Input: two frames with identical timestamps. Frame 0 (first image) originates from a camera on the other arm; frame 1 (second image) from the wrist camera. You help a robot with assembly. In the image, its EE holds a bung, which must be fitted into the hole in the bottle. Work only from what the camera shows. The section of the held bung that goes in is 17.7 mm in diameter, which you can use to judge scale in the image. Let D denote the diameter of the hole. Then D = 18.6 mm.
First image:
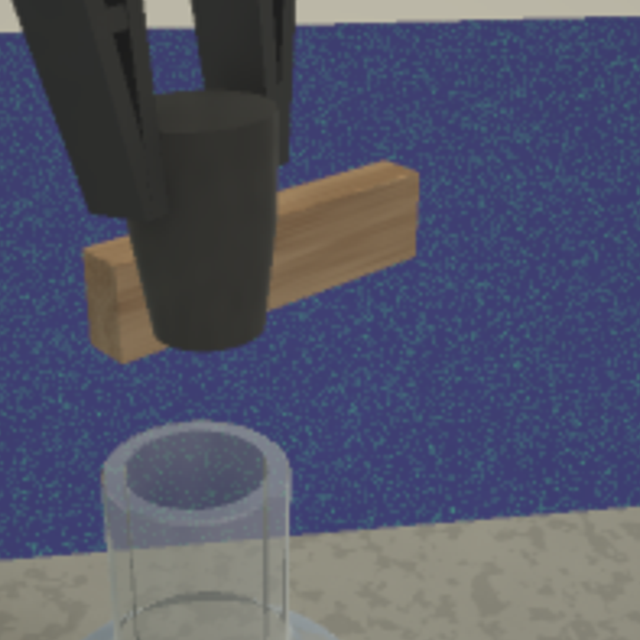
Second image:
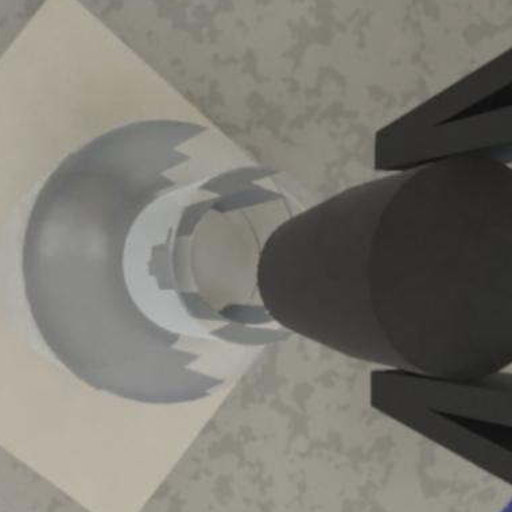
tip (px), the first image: (209, 327)
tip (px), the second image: (312, 274)

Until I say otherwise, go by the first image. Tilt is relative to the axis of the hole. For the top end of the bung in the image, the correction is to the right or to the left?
right

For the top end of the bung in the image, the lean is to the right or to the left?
left
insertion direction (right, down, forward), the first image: [-0.01, 0.89, 0.46]
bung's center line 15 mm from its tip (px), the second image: (386, 272)
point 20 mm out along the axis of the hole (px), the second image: (320, 251)
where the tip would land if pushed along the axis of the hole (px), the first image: (213, 461)
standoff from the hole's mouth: 20 mm
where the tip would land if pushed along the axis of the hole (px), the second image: (249, 276)
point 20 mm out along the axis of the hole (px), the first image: (190, 330)
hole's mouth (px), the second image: (255, 256)

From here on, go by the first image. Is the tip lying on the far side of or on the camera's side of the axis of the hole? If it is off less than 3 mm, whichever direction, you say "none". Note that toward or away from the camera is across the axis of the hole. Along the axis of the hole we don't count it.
none

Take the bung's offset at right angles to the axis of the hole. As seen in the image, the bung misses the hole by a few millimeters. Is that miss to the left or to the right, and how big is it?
To the right, 2 mm
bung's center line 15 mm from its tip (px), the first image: (201, 211)

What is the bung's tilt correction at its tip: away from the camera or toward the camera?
The tip needs 2° away from the camera.

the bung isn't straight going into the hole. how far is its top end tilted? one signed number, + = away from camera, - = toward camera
+2°
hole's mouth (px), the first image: (196, 468)
